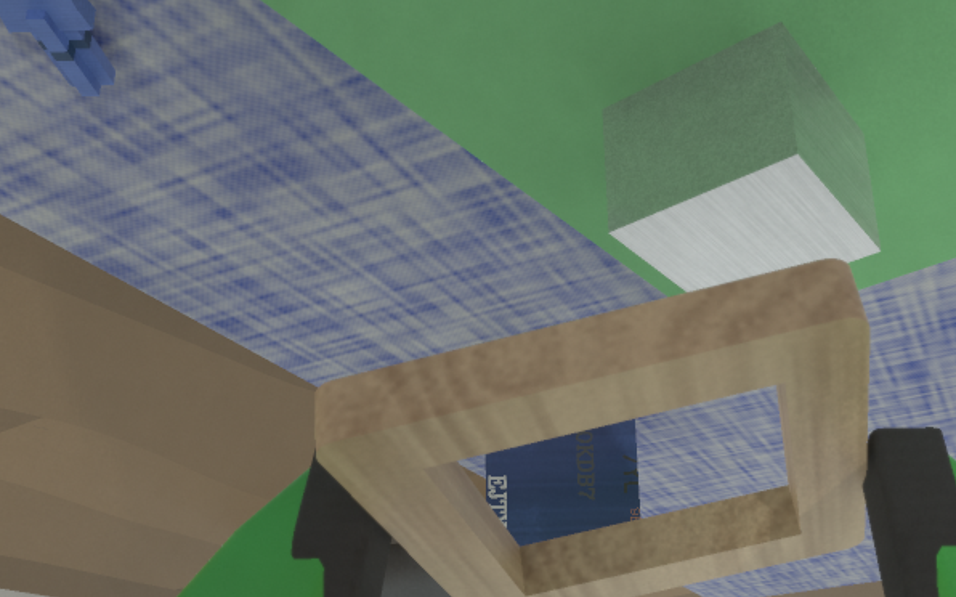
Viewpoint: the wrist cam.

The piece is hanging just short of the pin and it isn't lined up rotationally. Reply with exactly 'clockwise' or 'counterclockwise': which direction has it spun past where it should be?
clockwise
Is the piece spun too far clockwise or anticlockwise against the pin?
clockwise
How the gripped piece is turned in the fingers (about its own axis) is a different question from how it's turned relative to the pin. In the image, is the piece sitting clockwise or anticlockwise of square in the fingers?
anticlockwise
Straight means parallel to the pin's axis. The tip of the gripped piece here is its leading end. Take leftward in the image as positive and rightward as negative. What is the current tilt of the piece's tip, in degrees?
7°
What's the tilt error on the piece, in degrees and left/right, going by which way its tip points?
7° left
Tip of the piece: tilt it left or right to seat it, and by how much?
Right by 7°
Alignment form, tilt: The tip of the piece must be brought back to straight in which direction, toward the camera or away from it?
The tip must be brought back 9° toward the camera.
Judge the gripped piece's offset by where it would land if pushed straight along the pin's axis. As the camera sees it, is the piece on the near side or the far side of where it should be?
the near side
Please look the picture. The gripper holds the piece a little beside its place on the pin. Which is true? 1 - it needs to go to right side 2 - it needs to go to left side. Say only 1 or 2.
1
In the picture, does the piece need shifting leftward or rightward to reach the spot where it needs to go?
It needs shifting rightward.
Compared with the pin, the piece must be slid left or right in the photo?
Right
